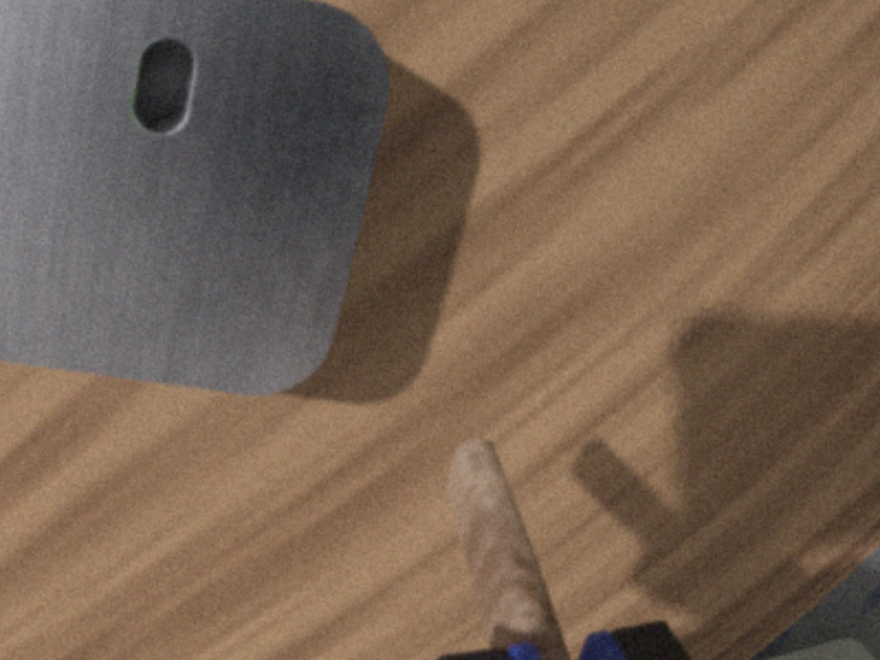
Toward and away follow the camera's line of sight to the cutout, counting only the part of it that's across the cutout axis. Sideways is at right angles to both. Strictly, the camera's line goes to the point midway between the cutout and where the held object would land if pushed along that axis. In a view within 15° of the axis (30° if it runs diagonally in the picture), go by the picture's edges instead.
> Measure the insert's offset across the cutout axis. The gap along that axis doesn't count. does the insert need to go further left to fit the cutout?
yes
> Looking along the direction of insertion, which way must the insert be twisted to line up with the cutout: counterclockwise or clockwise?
clockwise
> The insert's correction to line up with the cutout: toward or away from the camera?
Toward
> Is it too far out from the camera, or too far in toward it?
Too far out from the camera, 43.9 mm.
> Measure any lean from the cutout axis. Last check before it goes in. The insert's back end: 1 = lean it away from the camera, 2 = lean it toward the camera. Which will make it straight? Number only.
2
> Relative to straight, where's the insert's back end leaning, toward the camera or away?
It's leaning away from the camera.
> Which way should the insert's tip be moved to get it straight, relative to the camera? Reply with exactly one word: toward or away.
away
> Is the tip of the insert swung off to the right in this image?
Yes.
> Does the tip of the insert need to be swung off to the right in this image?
No.
